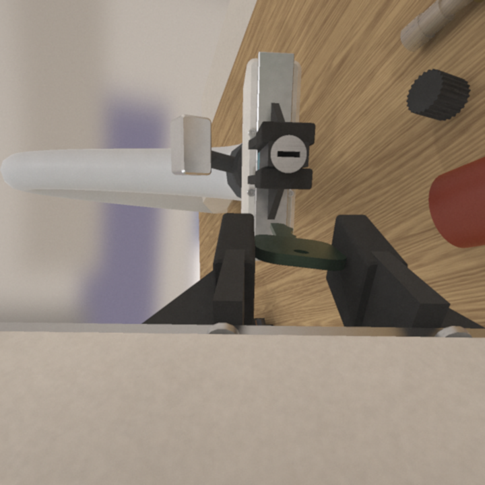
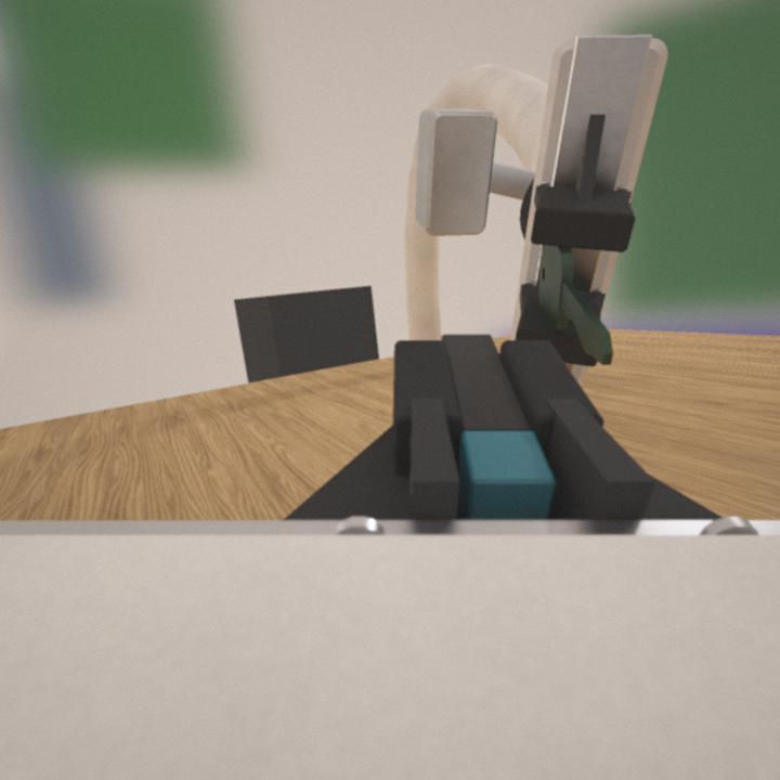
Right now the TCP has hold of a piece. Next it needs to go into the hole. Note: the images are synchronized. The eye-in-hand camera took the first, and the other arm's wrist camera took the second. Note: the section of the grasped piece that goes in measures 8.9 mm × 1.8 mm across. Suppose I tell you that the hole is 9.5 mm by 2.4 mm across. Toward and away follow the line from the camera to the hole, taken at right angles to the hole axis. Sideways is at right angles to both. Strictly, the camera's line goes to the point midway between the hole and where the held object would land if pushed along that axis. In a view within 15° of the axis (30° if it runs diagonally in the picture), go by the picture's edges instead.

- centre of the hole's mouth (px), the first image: (288, 154)
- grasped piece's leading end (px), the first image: (280, 225)
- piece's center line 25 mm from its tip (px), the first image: (287, 236)
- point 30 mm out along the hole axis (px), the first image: (307, 144)
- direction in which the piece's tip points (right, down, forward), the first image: [0.00, -0.22, 0.98]
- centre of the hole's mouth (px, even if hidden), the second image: (463, 372)
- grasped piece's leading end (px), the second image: (607, 359)
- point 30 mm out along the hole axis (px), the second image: (450, 320)
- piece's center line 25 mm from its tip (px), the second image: (573, 310)
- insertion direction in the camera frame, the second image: [0.00, 0.49, -0.87]
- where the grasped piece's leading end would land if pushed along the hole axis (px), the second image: (609, 361)
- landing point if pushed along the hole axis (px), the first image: (279, 225)
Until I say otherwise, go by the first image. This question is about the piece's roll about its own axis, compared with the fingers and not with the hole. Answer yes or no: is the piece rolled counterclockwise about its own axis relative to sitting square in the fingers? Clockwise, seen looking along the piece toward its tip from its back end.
no
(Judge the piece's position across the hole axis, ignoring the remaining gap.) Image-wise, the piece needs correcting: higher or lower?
Higher
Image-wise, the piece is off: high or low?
Low
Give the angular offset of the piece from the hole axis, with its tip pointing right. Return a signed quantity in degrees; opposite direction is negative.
+4
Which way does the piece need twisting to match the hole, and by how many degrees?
Counterclockwise, 6°
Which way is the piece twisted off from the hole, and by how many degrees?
Clockwise, 6°
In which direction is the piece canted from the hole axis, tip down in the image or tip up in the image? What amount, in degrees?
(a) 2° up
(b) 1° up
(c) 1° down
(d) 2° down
a
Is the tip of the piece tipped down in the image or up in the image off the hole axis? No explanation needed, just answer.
up
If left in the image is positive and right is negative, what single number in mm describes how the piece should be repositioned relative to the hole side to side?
-3.1 mm
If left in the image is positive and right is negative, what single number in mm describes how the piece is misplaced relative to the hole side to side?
+3.1 mm
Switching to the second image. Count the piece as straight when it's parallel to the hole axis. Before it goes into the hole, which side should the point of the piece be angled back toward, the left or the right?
It should be angled back toward the right.
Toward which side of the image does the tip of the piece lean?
Left
